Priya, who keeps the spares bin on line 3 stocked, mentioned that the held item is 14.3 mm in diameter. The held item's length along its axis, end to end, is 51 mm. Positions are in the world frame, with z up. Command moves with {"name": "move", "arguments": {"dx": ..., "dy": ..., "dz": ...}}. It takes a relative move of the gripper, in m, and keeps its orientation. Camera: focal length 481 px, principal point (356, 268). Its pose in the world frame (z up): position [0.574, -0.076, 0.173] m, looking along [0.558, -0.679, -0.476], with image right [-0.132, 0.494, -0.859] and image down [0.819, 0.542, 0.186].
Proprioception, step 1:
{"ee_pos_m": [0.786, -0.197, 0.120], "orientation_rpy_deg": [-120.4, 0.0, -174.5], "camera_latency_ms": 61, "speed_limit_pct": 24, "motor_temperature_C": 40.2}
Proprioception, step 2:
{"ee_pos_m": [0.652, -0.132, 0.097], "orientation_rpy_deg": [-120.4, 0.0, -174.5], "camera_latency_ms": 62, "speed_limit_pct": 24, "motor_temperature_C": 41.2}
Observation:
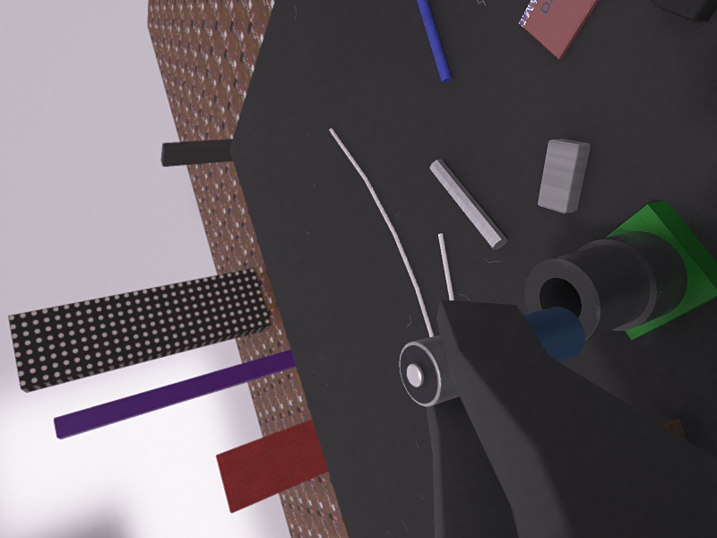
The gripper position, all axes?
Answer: [0.652, -0.132, 0.097]
